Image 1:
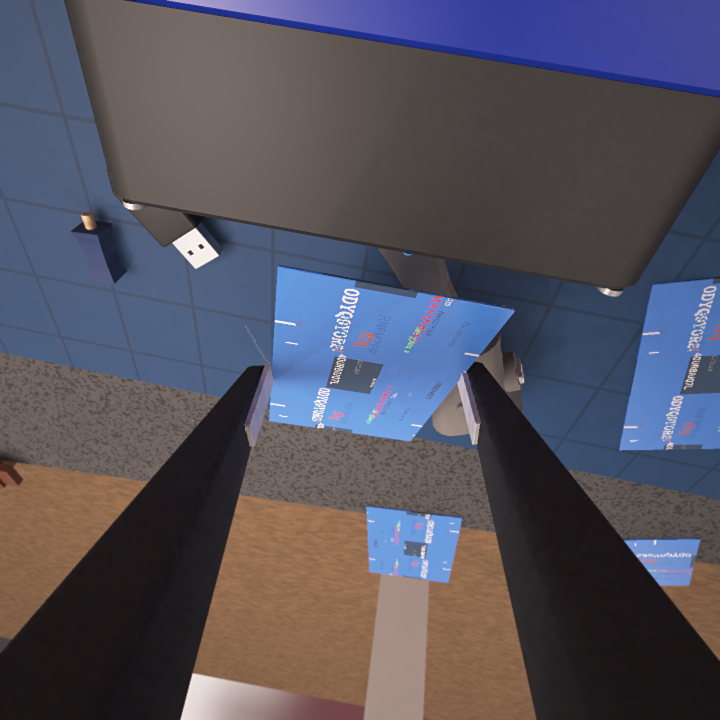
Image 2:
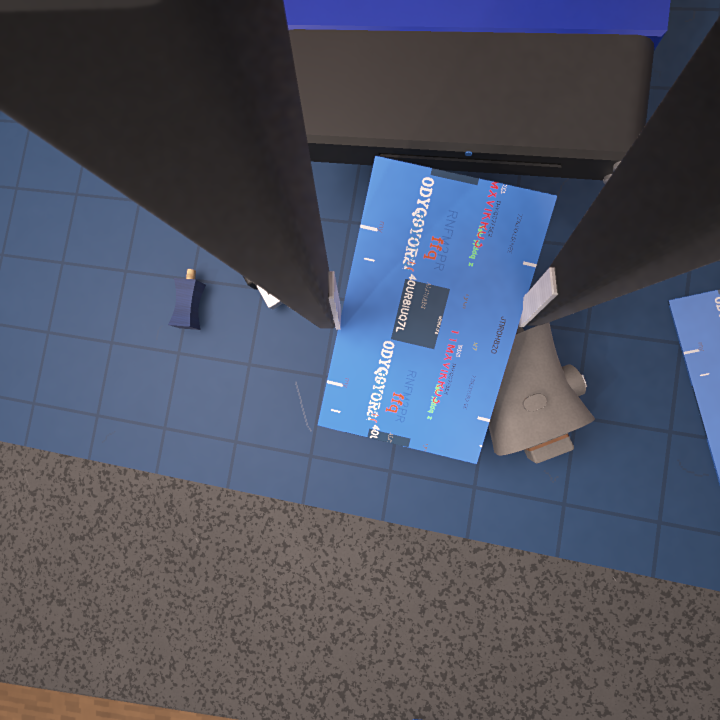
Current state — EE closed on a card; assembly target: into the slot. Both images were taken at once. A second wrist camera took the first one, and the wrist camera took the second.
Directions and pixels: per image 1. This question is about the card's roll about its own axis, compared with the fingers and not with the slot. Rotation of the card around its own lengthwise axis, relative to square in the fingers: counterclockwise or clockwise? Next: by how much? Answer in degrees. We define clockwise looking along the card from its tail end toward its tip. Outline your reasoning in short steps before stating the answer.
Across its tip, its midline runs from [284, 266] to [509, 308]
Square in the fingers, that would run from [283, 272] to [508, 301]
So it's rolled about 4° counterclockwise
=> counterclockwise, 4°
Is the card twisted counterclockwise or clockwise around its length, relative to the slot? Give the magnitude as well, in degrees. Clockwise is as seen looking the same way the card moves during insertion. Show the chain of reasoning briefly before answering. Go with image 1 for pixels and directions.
Across its tip, its midline runs from [284, 266] to [509, 308]
Matched to the slot, that would run from [287, 256] to [509, 318]
So it's rolled about 7° clockwise
=> clockwise, 7°
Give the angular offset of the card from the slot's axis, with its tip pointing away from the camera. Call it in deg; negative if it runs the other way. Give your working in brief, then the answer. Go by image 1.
Tip at [400, 288]
50 mm back along its center line: [358, 388]
If it were straight, that would be at [371, 428]
The difference has a component of 32.2 px farther from the camera
At about 2.49 px/mm, that's 32.2 / 2.49 = 12.9 mm
Its tail end leans asin(12.9 / 50) = 15° that way, so its tip points closer to the camera
=> -15
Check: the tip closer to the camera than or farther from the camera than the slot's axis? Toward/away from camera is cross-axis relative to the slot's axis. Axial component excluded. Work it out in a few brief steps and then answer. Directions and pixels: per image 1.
Image 1: tip at [400, 288], slot at [409, 242]
Image 2: tip at [465, 175], slot at [467, 159]
Let g be the gap along the axis, d the offset away from image 1's camera, and s the offset to the right in image 1
s ≈ 0.1 mm
In image 1 it looks 9.9 mm out along the axis: 0.88 g - 0.47 d = 9.9
In image 2 it looks 4.3 mm out along the axis: 0.88 g + 0.47 d - 0.01 s = 4.3
Solving: g = 8.1 mm, d = -6.0 mm
=> closer
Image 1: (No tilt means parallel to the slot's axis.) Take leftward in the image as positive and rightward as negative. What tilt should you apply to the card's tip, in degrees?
7°
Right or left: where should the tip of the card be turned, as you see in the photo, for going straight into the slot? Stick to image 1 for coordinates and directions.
left
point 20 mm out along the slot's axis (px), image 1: [394, 314]
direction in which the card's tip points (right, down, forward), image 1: [0.19, -0.49, -0.85]
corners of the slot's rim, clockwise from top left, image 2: [383, 153], [557, 164], [556, 166], [383, 155]
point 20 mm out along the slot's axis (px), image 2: [459, 223]
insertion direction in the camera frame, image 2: [0.14, -0.99, 0.06]
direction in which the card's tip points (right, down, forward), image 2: [0.22, -0.95, -0.22]
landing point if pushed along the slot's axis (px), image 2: [469, 149]
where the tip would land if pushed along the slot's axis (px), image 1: [406, 256]
